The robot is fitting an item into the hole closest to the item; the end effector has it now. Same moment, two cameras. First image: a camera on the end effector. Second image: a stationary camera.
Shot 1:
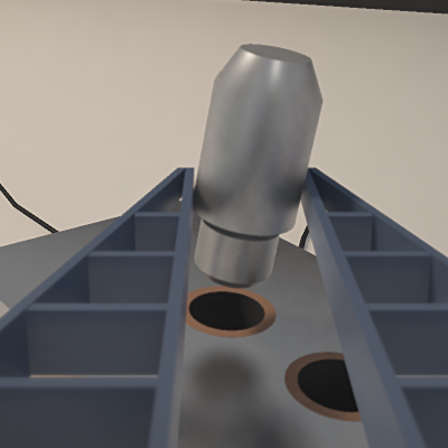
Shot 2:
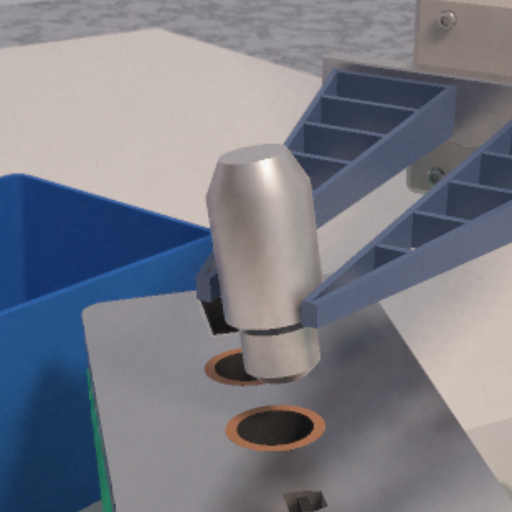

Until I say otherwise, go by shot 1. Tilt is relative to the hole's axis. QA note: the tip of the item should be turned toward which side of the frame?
Right
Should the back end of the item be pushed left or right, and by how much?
Left, 6°
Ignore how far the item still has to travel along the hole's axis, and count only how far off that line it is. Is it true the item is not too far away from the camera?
Yes
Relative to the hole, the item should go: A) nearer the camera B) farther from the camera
B
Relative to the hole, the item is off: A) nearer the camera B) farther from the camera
A
